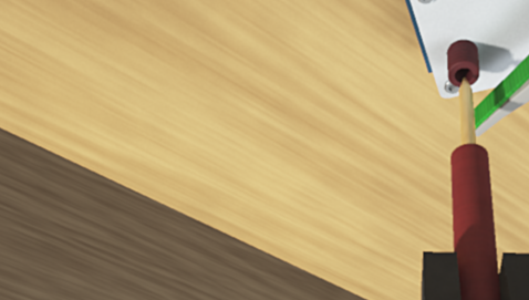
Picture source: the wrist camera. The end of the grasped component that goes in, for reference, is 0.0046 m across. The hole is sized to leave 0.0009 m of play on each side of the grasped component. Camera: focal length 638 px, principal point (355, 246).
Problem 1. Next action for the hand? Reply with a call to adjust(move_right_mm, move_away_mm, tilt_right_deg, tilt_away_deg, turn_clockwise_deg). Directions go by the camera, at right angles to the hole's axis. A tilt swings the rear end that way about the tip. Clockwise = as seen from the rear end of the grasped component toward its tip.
adjust(-0.3, 0.5, 0, 0, 0)
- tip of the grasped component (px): (464, 78)
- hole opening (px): (463, 75)
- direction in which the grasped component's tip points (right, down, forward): [0.07, -0.79, 0.61]
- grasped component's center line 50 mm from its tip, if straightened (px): (471, 186)
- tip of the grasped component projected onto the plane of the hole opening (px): (464, 74)
